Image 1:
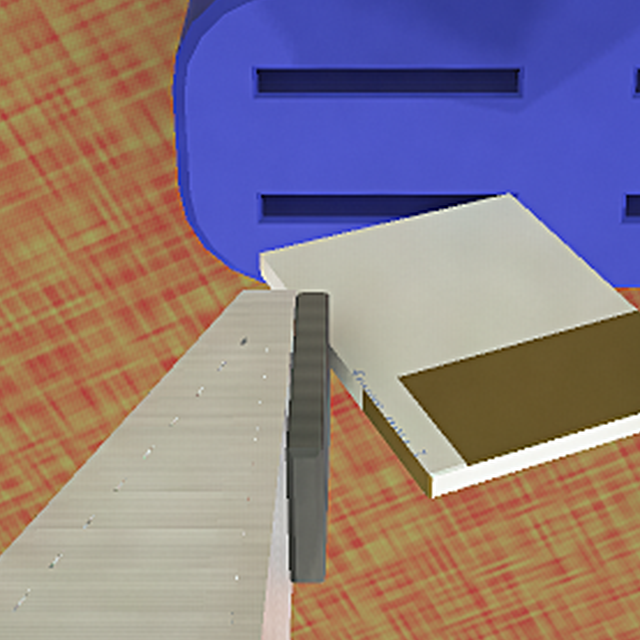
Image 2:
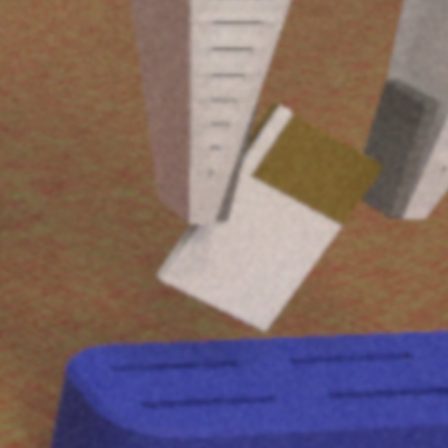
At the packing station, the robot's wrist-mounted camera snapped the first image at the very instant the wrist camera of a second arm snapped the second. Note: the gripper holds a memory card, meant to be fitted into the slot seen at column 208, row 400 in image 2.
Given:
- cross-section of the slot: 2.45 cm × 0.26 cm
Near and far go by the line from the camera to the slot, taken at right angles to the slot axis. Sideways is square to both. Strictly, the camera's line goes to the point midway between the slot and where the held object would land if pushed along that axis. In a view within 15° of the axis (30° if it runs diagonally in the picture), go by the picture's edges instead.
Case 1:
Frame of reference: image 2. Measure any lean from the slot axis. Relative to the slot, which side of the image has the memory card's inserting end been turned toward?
Left

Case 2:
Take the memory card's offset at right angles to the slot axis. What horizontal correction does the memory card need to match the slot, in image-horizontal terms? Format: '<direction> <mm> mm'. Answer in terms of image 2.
right 3.6 mm

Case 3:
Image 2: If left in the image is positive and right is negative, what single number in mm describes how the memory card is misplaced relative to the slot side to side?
+3.6 mm

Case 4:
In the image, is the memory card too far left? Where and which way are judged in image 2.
Yes

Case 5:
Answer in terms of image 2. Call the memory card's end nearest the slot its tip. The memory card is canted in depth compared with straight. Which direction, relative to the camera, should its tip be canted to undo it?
Away from the camera

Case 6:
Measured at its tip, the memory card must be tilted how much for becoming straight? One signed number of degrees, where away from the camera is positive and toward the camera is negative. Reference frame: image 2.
+14.4°

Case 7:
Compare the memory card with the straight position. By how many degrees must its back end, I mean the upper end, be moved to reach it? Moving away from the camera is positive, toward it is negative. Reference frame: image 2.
-14.4°

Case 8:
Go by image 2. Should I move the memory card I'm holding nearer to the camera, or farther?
I should move it nearer.

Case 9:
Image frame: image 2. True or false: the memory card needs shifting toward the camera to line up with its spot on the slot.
True

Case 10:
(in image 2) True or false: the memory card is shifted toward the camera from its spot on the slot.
False
